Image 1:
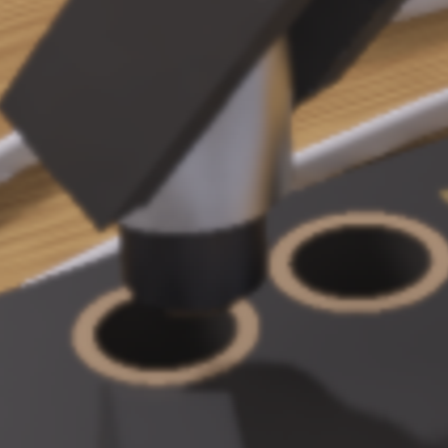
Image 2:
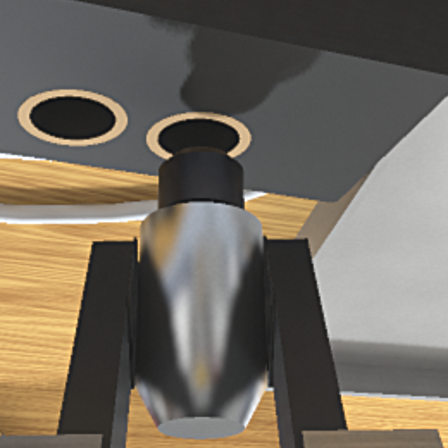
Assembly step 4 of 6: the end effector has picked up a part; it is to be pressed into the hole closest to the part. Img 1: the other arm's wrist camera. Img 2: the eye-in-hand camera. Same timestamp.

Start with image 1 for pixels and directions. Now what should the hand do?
Shift the part 0.004 m to the left and 0.004 m further from the camera. Then slide it straight in.
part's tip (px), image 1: x=195, y=289
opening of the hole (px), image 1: x=165, y=330
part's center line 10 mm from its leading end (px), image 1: x=190, y=209
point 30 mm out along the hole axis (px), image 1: x=146, y=92
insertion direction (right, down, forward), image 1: [0.11, 0.85, 0.51]
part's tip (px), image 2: x=201, y=160
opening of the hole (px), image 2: x=198, y=139
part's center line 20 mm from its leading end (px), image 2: x=201, y=260
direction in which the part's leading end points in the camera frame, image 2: [-0.01, -0.88, 0.47]
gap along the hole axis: 0.008 m
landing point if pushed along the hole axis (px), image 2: x=200, y=125
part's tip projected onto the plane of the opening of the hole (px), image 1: x=200, y=349
